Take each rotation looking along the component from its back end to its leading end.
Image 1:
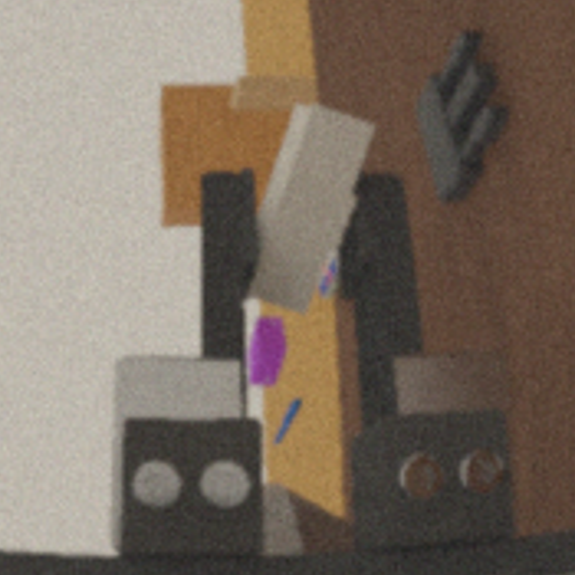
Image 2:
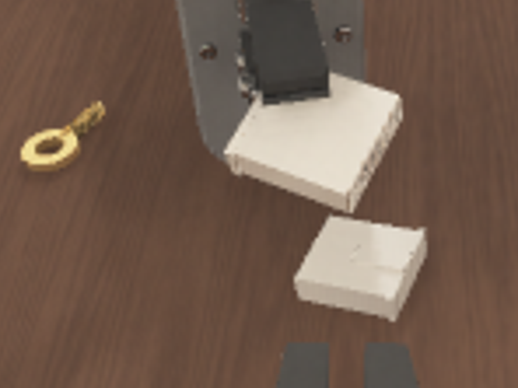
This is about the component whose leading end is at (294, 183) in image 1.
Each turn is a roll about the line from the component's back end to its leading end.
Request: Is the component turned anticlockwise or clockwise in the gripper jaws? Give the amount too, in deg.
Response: Clockwise, 18°
